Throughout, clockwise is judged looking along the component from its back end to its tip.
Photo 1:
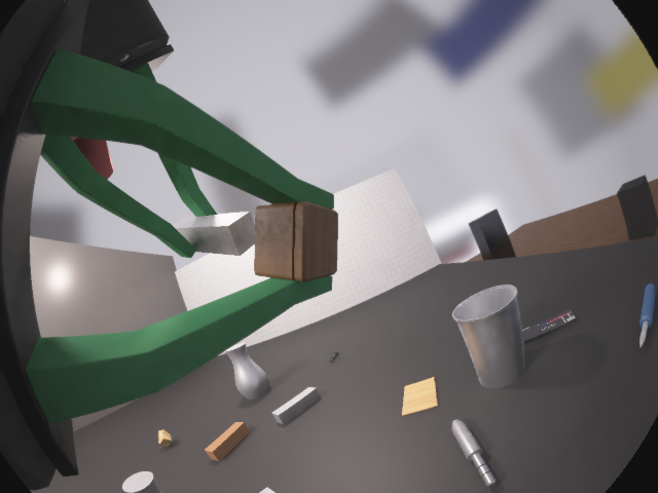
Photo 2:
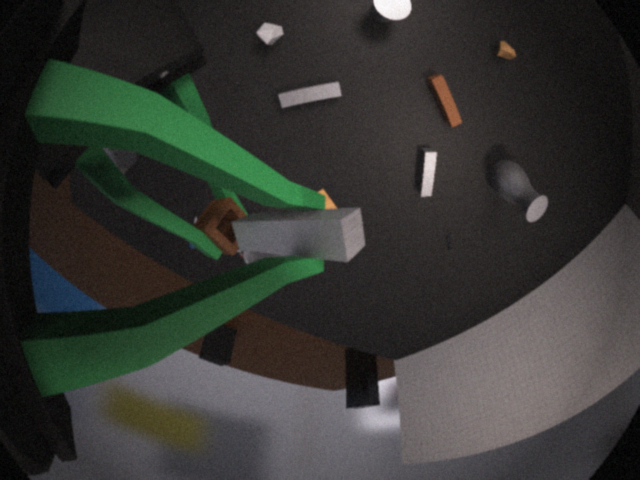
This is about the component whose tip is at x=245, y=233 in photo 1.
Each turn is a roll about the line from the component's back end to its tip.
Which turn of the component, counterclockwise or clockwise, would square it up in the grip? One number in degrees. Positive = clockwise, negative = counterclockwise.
21.4

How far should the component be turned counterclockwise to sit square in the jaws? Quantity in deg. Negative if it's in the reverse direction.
-21.4

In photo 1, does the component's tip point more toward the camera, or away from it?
toward
